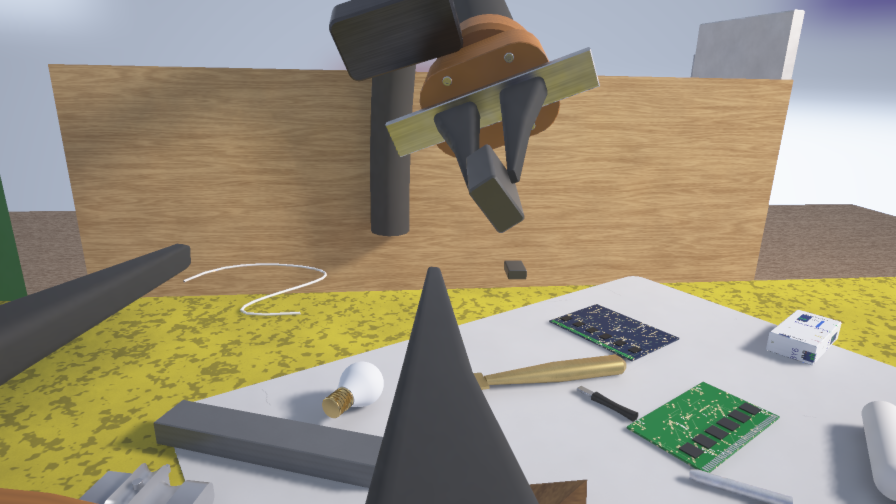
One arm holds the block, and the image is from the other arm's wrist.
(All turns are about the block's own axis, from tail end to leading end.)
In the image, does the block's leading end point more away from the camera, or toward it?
toward
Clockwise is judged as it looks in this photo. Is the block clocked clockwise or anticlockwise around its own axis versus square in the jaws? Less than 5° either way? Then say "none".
anticlockwise
